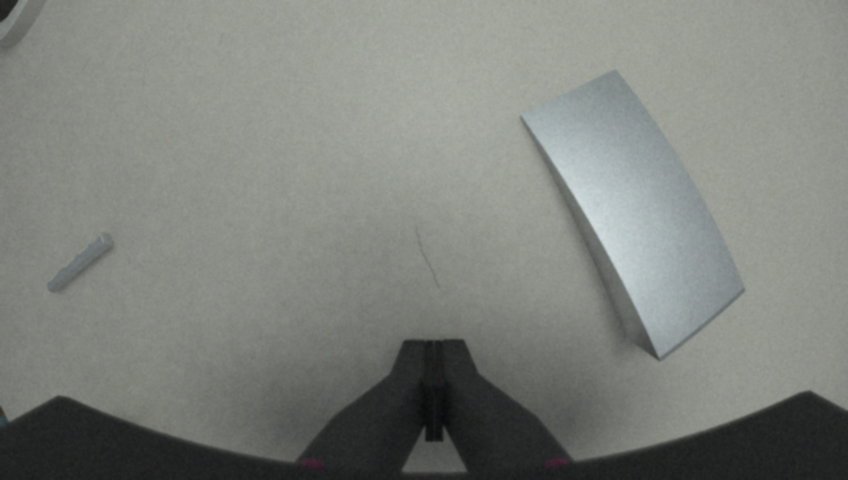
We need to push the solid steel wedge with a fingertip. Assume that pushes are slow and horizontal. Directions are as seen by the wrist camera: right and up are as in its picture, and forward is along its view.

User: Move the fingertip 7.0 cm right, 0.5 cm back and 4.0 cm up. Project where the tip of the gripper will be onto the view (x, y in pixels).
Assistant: (626, 251)

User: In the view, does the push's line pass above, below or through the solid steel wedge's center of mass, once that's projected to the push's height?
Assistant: Through it

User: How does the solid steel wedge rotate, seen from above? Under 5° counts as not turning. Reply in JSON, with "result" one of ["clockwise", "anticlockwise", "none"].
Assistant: {"result": "none"}
